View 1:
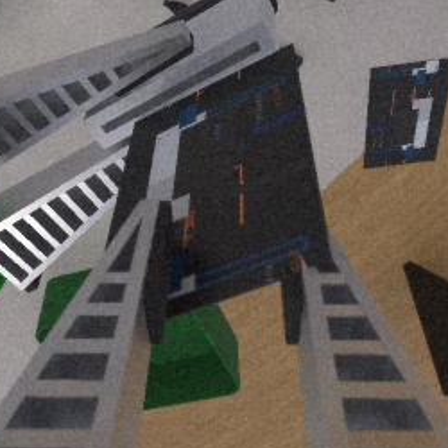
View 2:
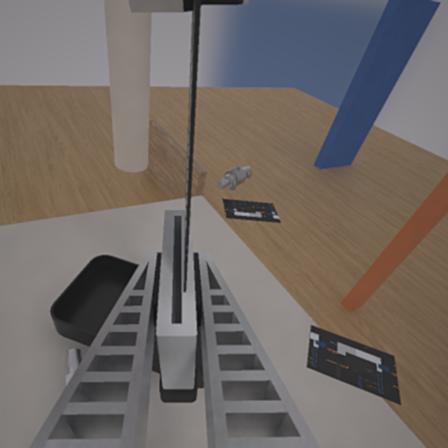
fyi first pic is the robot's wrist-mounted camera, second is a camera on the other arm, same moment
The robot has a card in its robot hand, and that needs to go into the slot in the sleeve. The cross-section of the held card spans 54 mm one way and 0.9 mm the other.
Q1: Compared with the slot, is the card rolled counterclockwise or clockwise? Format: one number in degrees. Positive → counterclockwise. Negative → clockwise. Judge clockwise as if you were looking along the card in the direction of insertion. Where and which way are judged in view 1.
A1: -1.3
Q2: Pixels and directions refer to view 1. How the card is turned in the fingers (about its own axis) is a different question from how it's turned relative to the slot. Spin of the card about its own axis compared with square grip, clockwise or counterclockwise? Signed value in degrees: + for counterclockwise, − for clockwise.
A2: 28.3
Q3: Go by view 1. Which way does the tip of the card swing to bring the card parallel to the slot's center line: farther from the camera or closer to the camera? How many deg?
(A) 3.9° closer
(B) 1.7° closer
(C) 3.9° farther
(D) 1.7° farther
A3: D
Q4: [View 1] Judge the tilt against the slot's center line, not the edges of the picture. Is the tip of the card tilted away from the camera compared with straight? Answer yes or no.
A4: no
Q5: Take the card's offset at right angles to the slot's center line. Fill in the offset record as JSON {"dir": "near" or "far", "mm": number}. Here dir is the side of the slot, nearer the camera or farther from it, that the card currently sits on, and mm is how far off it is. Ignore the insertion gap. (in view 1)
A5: {"dir": "near", "mm": 3.7}
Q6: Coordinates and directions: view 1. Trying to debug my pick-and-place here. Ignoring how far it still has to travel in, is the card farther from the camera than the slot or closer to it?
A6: Closer
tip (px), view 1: (210, 85)
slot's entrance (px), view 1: (176, 90)
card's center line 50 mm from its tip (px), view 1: (203, 189)
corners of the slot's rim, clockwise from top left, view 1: (100, 126), (256, 40), (261, 49), (106, 134)
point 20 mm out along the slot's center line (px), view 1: (171, 123)
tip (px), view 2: (185, 239)
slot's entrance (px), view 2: (177, 259)
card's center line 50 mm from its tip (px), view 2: (192, 84)
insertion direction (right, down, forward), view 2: [0.00, 0.70, 0.72]
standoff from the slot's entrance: 1.4 mm
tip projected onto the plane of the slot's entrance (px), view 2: (185, 242)
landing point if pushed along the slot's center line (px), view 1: (210, 83)
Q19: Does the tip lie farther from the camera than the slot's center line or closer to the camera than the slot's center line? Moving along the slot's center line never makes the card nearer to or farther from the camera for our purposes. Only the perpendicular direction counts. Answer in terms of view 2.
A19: farther
